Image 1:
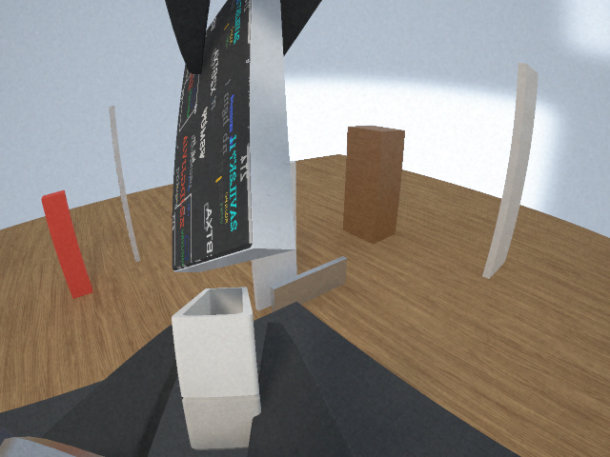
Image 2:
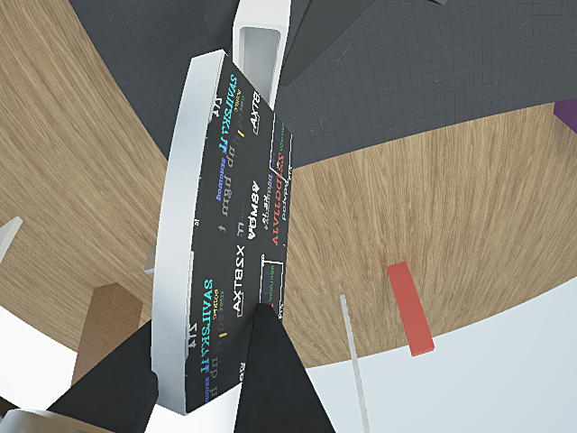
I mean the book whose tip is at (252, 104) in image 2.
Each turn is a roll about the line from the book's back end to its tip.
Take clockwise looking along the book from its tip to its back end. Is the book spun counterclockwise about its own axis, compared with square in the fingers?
No
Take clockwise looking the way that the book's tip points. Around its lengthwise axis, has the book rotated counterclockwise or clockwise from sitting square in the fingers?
Counterclockwise
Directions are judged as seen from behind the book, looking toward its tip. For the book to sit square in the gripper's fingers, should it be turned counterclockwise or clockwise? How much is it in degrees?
Clockwise, 20°
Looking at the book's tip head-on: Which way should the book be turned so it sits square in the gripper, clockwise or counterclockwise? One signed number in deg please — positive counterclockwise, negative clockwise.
20
